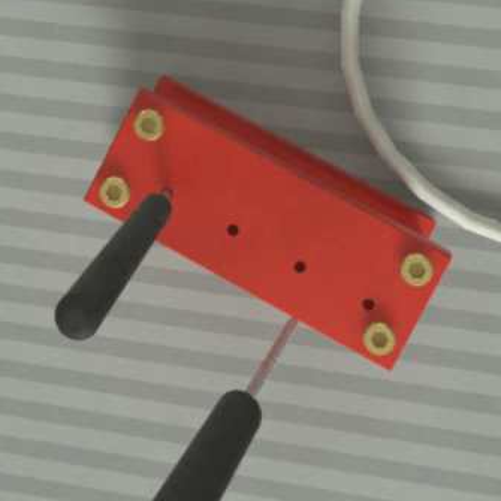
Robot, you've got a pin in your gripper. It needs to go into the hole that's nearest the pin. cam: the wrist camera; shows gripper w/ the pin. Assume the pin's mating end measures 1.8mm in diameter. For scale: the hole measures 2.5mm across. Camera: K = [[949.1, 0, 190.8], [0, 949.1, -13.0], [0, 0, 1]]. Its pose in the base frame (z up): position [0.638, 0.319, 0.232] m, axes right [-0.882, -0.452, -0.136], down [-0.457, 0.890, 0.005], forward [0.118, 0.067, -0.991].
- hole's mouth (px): [299, 267]
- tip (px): [296, 317]
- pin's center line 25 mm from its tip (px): [265, 369]
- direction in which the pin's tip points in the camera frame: [0.30, 0.01, 0.95]
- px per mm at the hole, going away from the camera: 4.8
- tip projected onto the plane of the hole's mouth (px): [299, 269]
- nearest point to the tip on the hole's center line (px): [296, 314]

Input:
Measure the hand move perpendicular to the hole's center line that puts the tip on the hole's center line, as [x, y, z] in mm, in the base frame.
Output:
[0.2, -0.4, 0.0]

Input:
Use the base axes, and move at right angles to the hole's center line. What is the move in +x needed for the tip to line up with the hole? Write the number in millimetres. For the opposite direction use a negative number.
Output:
0

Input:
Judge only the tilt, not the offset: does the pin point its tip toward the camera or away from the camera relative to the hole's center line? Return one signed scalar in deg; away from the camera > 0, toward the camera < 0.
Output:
0

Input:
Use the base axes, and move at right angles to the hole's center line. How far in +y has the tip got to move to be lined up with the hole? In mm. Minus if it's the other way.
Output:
0

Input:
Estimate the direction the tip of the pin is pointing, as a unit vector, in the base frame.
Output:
[-0.15, -0.06, -0.99]

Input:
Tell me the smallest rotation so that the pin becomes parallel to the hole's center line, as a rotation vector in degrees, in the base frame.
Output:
[4, -9, 0]

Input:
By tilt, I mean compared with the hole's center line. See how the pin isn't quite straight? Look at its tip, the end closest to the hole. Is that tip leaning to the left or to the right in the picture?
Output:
Right

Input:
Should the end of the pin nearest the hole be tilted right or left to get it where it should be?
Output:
left
